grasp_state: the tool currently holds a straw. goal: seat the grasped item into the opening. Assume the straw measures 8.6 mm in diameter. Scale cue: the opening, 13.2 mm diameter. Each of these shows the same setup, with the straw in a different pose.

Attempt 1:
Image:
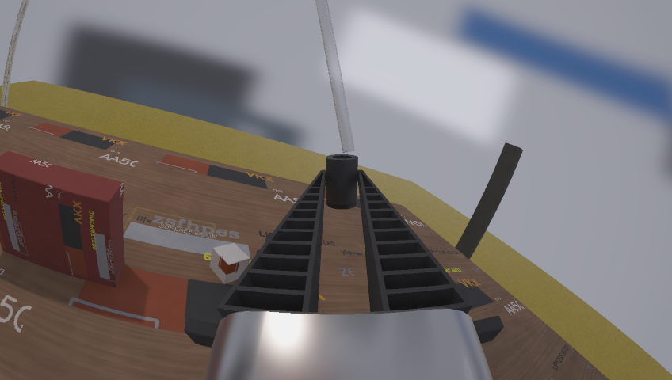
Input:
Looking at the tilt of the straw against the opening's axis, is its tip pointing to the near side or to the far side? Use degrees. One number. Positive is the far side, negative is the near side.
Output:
-4

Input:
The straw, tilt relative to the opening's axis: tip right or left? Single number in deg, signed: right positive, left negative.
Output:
10

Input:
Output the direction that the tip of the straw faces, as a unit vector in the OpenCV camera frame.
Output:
[0.17, 0.97, 0.19]

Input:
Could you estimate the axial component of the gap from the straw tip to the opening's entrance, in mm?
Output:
3.8 mm

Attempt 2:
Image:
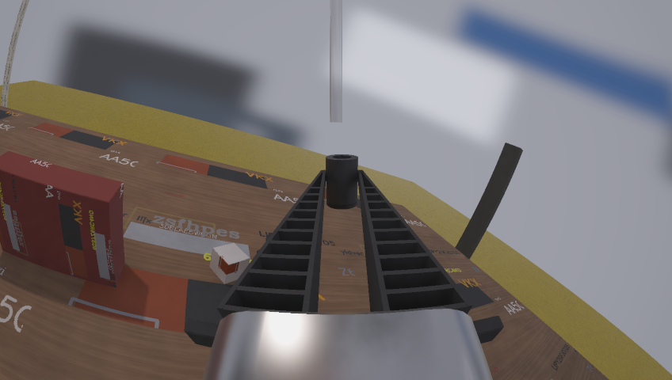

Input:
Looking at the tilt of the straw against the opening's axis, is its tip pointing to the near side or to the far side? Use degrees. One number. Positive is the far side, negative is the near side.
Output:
0

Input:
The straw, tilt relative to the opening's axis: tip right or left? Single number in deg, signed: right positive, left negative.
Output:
0

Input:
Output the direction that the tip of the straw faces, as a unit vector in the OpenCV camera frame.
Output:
[0.00, 0.96, 0.28]

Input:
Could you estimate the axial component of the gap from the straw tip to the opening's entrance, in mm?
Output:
23.9 mm

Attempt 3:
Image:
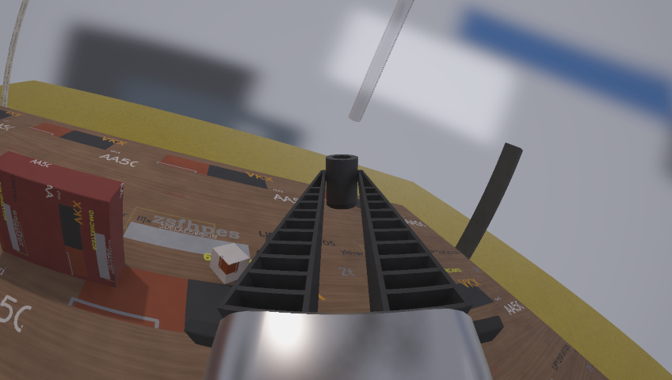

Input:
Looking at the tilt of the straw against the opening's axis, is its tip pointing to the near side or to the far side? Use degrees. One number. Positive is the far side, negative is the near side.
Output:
20

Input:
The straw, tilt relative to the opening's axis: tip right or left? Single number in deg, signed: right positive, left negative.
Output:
-21

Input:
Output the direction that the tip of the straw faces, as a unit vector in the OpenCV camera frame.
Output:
[-0.34, 0.76, 0.56]

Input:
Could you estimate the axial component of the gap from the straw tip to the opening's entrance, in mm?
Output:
26.4 mm

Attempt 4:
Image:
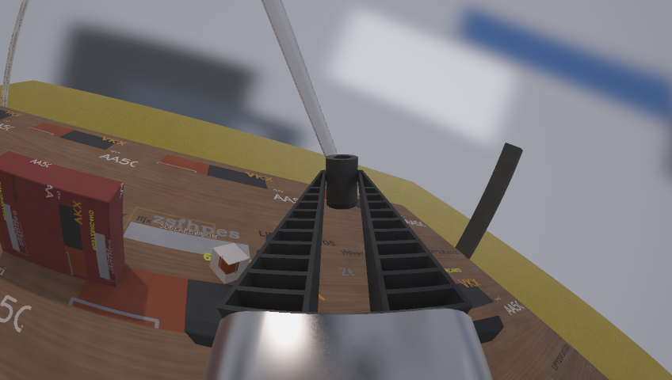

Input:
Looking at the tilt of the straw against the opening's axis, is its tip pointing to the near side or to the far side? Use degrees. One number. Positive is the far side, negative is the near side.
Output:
32

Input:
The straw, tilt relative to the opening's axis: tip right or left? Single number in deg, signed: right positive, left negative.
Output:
15

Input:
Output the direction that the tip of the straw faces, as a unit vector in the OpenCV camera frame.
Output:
[0.25, 0.65, 0.72]

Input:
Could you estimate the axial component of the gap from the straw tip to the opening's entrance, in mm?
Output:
4.3 mm

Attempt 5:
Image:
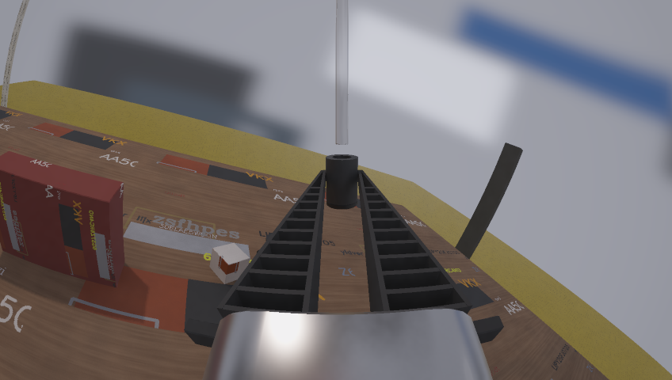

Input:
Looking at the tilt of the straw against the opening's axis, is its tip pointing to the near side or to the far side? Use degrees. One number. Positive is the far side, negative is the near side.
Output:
0

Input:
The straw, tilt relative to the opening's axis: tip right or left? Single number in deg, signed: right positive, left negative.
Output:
0

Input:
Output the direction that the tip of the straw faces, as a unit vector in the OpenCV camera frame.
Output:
[0.00, 0.96, 0.27]

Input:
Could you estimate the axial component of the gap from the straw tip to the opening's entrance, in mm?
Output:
9.0 mm
